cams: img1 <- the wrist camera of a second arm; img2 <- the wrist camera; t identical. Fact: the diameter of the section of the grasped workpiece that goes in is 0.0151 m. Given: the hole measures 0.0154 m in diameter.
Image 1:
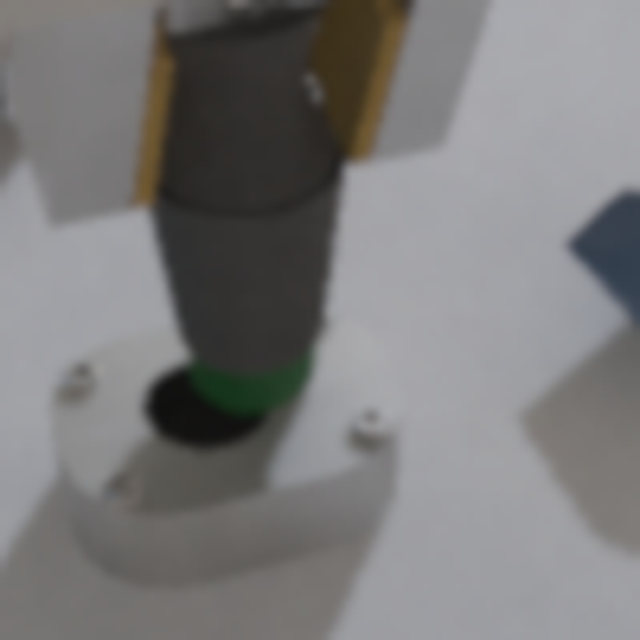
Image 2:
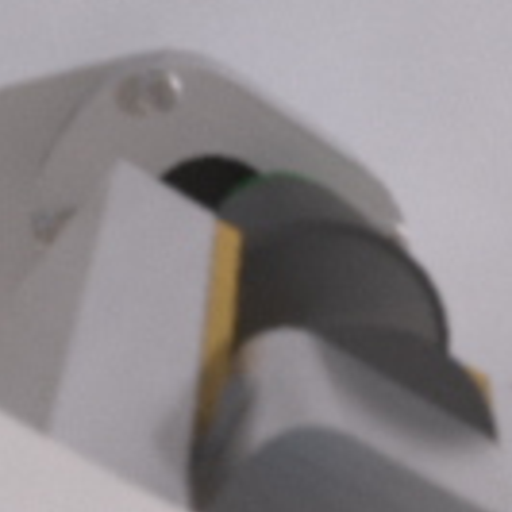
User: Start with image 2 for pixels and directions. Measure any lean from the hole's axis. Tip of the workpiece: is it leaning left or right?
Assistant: Right.

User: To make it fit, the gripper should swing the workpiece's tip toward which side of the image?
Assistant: Left

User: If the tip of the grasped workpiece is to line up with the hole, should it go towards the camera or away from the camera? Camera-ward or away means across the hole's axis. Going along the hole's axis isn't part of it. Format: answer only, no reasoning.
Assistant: towards

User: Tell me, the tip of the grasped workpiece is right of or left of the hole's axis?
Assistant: right

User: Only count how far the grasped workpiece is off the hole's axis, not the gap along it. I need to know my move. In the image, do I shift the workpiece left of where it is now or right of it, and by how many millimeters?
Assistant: Left of it, 6 mm
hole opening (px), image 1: [206, 402]
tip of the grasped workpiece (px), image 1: [253, 369]
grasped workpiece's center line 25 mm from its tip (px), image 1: [245, 215]
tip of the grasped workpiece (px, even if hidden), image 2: [278, 236]
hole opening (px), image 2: [212, 223]
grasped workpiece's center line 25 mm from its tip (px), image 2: [301, 312]
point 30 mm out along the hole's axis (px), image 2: [232, 308]
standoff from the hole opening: 1 mm
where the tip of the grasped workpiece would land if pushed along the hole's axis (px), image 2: [278, 235]
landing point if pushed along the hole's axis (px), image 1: [253, 373]

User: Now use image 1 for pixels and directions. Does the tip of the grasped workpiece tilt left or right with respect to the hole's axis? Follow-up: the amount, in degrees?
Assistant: 0 degrees
